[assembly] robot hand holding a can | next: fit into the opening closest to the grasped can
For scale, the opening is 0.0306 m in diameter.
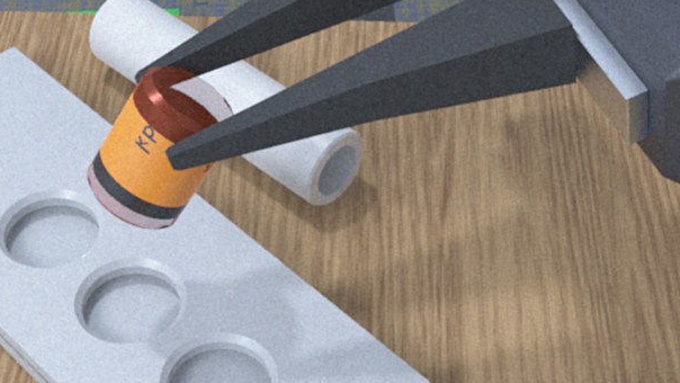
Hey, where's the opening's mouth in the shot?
[130, 299]
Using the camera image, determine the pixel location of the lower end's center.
[130, 198]
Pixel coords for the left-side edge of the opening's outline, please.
[80, 308]
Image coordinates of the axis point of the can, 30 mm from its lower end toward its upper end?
[179, 118]
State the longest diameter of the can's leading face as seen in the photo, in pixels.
88 px
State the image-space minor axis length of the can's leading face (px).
45 px
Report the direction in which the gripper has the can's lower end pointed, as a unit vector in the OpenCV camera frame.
[-0.53, 0.67, 0.52]
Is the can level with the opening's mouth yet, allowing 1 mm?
no
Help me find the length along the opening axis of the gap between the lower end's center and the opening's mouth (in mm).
37.8 mm
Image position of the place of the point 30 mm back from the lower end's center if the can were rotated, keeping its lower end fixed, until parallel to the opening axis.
[117, 119]
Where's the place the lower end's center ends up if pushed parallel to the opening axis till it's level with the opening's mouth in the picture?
[144, 283]
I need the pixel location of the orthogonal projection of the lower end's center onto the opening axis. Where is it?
[115, 214]
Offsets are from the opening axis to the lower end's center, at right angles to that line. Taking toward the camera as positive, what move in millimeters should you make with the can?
5.4 mm
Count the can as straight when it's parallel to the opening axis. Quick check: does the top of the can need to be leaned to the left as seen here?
Yes.
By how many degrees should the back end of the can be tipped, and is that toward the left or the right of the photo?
34.1°, toward the left.
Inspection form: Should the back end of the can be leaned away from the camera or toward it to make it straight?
The back end should be leaned 5.7° toward the camera.
